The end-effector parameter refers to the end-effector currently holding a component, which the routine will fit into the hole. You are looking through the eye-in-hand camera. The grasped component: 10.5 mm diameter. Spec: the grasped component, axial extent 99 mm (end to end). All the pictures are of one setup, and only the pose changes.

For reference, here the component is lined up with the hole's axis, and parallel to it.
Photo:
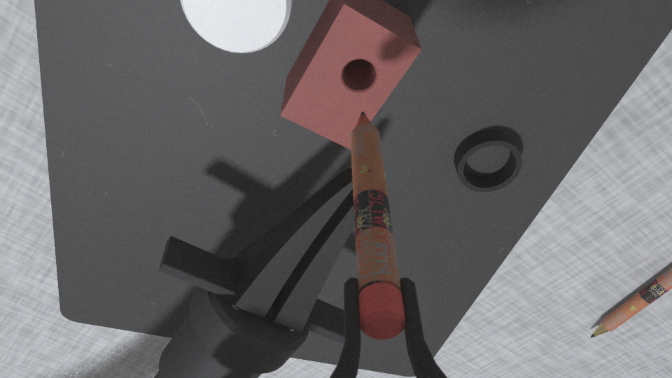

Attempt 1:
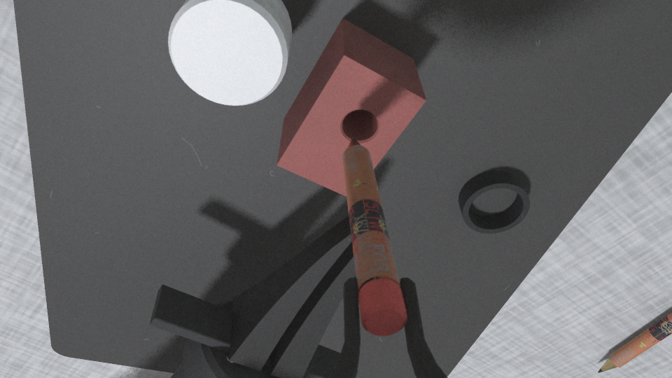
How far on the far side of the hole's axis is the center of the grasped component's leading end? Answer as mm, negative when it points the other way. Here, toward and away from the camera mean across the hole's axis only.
0

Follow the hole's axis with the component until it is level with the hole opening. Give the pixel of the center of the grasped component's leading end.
x=352, y=126

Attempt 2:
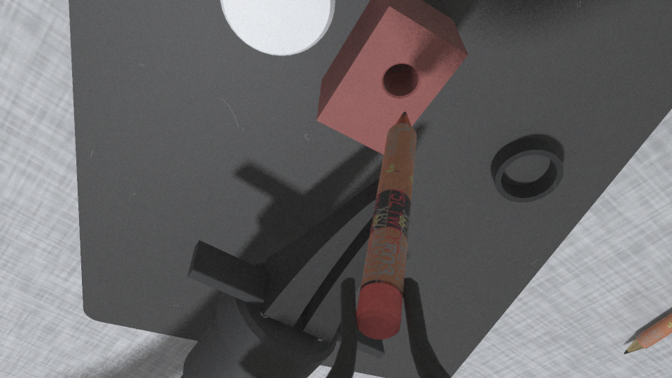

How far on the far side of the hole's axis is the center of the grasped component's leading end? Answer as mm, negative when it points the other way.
+1

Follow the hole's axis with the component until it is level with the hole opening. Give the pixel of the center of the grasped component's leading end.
x=400, y=83
